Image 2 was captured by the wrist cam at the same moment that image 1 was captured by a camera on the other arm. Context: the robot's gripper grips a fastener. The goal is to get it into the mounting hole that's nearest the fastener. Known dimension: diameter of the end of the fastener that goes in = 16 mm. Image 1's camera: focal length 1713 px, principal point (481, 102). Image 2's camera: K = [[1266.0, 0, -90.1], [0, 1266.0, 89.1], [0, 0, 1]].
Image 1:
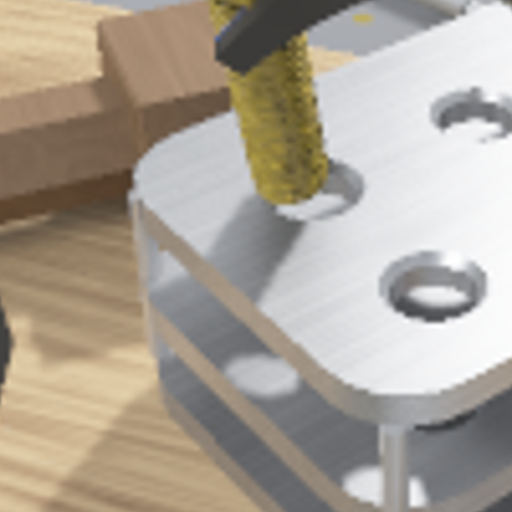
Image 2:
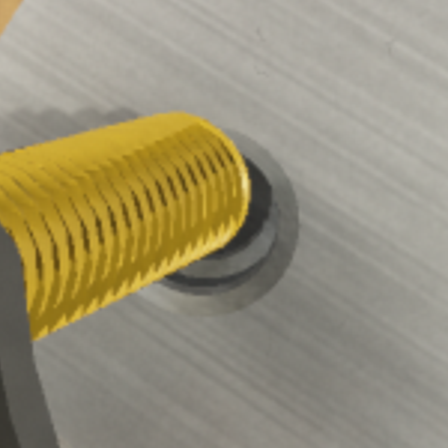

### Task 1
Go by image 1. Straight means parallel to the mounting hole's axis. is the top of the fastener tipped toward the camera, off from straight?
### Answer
yes
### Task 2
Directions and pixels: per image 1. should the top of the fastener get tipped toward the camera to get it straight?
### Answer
no
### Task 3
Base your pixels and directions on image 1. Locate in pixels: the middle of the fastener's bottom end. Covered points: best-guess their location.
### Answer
(290, 174)
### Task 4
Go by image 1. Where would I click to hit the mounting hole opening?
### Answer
(313, 188)
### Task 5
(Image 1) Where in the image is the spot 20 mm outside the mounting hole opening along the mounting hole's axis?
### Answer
(309, 106)
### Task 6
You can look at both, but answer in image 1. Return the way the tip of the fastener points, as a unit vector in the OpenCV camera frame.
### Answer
[0.02, 0.58, 0.82]
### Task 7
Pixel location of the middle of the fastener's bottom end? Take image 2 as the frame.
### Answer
(180, 185)
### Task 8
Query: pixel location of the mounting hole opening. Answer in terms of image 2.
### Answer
(198, 220)
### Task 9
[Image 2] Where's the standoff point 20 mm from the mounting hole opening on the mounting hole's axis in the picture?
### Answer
(192, 243)
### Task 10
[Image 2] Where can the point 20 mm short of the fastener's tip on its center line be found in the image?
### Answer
(94, 216)
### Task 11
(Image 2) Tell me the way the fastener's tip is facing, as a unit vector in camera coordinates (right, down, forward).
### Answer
[0.58, -0.08, 0.81]
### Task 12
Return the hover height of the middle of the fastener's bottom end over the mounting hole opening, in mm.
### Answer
3.8
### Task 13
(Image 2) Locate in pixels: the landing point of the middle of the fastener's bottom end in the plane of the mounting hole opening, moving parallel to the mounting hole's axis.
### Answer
(182, 182)
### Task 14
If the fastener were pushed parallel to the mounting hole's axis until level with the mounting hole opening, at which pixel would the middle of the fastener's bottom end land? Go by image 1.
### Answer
(291, 189)
